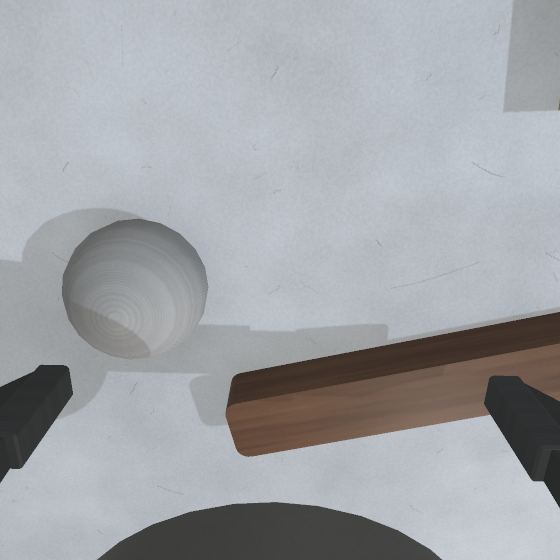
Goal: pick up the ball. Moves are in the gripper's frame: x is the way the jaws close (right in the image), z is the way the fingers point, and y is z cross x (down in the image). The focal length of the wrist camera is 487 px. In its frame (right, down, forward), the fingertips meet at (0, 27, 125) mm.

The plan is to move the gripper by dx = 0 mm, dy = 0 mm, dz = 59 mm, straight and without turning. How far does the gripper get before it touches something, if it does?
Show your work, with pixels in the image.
Path of the gripper's tip: (278, 385) to (280, 295)
Height above the table: 33 mm to -25 mm
After 16 mm, a finger hits the hammer at (487, 369).
Answer: About 16 mm
